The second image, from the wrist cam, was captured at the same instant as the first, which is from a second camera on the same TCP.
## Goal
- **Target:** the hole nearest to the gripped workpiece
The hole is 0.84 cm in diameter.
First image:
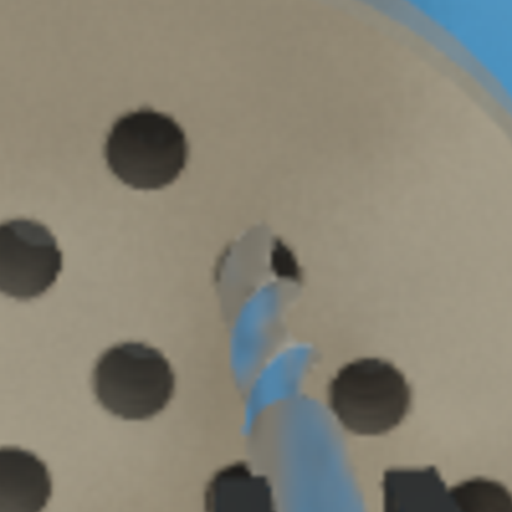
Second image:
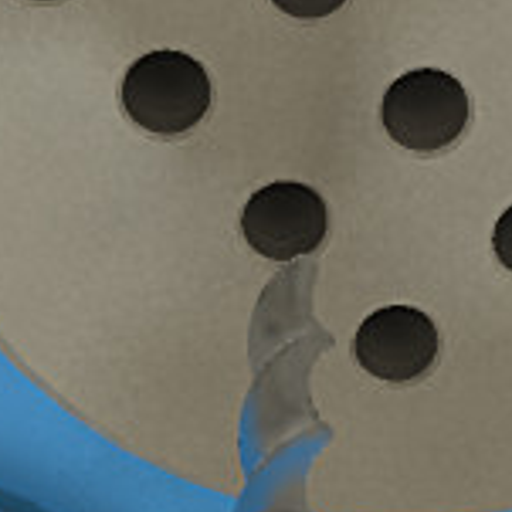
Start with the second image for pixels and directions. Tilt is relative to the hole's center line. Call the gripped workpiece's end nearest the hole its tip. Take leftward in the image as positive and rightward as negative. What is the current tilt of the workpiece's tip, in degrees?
-4°
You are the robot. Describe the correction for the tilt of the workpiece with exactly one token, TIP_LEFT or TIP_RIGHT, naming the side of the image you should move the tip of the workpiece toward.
TIP_LEFT
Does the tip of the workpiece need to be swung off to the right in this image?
No.
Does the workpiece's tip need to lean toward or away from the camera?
It needs to lean toward the camera.
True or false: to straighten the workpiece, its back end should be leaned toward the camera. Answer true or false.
false
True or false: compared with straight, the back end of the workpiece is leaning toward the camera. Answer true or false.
true
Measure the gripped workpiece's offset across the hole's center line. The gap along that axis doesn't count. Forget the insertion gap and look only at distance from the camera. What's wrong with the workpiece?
Too far from the camera.
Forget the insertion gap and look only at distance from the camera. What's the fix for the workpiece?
Move it toward the camera.
